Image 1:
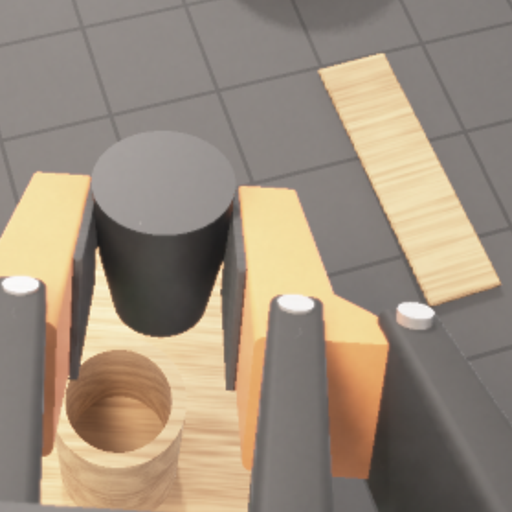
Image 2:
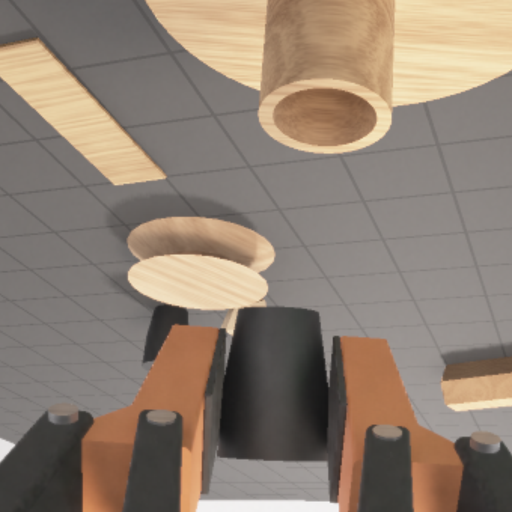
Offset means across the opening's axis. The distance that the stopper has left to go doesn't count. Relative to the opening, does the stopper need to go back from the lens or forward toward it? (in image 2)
Forward toward the lens, 3.9 mm.
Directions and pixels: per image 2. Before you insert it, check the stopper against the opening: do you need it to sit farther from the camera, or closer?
Closer
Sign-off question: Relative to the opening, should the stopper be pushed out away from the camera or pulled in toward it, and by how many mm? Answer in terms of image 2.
In toward the camera, 3.9 mm
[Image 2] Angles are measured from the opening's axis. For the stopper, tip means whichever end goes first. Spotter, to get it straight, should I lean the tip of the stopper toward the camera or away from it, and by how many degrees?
Away from the camera, 14°
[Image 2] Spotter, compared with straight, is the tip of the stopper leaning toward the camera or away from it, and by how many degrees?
Toward the camera, 14°
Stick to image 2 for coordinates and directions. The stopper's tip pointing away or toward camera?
toward
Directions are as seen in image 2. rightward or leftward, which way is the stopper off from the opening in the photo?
leftward
